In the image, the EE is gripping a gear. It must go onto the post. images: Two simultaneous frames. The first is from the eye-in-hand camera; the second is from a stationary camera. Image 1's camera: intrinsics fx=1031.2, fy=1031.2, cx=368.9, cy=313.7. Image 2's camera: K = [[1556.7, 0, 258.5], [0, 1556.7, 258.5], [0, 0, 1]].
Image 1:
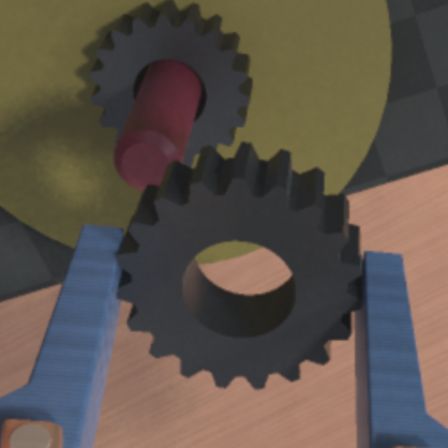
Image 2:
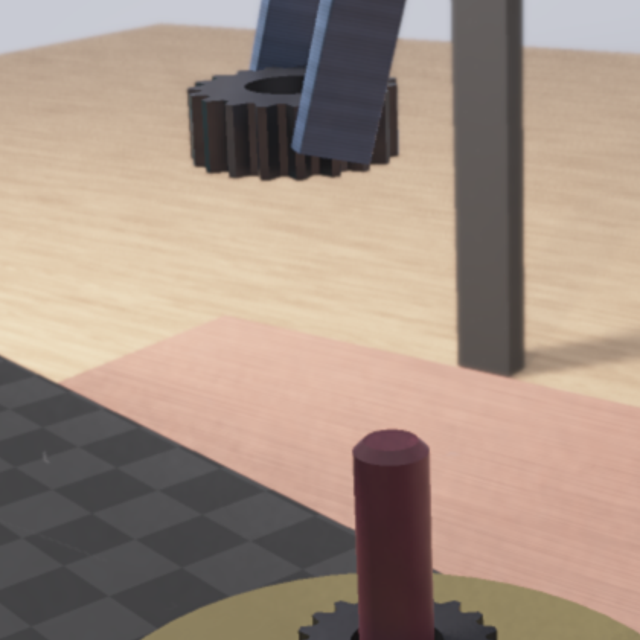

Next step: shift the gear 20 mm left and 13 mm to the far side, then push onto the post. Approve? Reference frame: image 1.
Yes. It's already straight, so go ahead.
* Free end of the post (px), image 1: [145, 165]
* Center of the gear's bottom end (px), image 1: [246, 249]
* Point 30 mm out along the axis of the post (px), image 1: [120, 240]
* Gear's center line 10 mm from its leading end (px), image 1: [240, 283]
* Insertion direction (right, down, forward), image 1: [-0.04, -0.54, 0.84]
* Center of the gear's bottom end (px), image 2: [295, 155]
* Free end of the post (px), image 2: [390, 439]
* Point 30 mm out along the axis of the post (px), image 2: [385, 267]
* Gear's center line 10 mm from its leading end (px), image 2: [292, 97]
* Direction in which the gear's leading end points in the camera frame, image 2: [0.04, 0.95, 0.30]
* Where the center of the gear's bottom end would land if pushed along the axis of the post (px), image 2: [306, 401]
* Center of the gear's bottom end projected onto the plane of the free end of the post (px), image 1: [261, 133]
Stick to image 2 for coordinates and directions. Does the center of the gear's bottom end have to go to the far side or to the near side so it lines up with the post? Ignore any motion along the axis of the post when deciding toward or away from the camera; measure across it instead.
Near side
